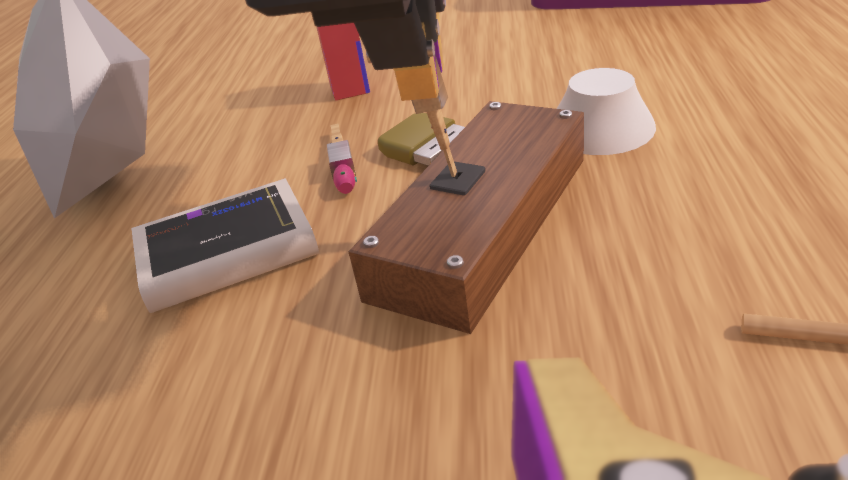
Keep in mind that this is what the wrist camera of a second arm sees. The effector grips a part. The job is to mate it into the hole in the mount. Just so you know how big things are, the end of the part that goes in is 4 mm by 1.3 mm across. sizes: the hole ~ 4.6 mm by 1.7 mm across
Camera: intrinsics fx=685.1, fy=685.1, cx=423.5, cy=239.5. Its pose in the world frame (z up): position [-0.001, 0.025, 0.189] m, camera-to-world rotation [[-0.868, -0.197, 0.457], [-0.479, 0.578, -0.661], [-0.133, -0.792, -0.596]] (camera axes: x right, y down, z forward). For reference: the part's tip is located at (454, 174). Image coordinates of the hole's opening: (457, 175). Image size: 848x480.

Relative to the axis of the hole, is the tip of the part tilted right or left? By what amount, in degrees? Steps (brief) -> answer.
Tip at (454, 174)
20 mm back along its center line: (437, 123)
If it were straight, that would be at (447, 123)
The difference has a component of 9.8 px left
At about 2.98 px/mm, that's 9.8 / 2.98 = 3.3 mm
Its top leans asin(3.3 / 20) = 9° that way, so its tip points right
Answer: 9 deg right

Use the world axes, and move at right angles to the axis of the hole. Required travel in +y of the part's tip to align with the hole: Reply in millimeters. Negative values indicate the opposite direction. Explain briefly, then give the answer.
Move right ≈ 1.1 mm, along [-0.86, -0.51, 0.00]
Move away from the camera ≈ -0.3 mm, along [0.51, -0.86, 0.00]
y: 1.1 × -0.51 + -0.3 × -0.86 = -0.3 mm
Answer: -0.3

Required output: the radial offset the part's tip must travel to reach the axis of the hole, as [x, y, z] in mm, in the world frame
[-1.1, -0.3, 0.0]

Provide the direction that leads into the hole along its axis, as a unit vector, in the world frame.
[0.00, 0.00, -1.00]

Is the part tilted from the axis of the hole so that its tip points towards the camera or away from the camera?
Towards

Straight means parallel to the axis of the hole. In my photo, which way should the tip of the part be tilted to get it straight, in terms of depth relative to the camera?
Away from the camera

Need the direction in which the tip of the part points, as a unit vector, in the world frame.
[-0.19, 0.00, -0.98]
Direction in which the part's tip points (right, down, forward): [0.30, 0.81, 0.50]
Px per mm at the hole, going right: 2.8

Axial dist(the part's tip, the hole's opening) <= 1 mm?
Yes
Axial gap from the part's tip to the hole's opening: 0.4 mm
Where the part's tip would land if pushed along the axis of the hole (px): (454, 175)
